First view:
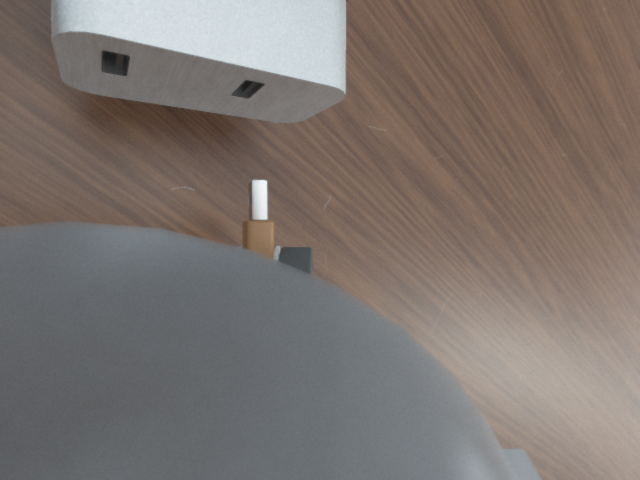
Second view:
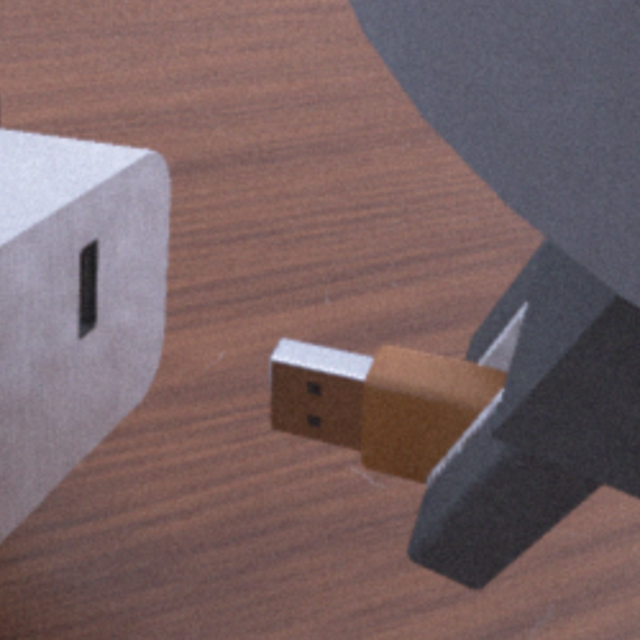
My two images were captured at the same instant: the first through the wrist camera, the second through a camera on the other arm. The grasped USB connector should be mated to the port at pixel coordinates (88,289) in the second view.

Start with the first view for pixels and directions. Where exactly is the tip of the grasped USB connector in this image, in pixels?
(257, 182)
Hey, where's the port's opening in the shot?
(247, 89)
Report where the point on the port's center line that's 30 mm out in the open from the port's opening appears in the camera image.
(248, 199)
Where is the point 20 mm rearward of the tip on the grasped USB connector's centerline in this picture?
(257, 246)
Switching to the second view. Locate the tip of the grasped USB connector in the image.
(275, 384)
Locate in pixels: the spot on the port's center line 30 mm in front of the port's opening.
(316, 337)
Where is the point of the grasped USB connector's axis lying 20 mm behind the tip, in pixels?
(438, 422)
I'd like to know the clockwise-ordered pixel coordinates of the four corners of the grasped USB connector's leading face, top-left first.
(280, 337), (281, 408), (270, 430), (269, 357)
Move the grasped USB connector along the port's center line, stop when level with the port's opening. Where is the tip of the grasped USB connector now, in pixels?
(108, 344)
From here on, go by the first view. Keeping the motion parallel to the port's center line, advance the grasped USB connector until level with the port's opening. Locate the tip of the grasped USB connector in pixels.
(256, 105)
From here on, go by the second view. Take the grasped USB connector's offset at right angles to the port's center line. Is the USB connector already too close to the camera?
No
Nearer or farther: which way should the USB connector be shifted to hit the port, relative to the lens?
Nearer
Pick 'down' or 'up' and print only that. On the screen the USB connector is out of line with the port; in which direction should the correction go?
up
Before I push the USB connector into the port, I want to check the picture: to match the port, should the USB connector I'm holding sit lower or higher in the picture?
higher
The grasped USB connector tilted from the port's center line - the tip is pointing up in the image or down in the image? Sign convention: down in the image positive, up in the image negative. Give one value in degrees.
0
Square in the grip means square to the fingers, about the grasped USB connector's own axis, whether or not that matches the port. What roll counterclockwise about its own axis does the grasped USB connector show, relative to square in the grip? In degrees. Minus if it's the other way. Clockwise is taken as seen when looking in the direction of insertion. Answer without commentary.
-17
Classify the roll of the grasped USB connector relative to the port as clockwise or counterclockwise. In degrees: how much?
Counterclockwise, 14°
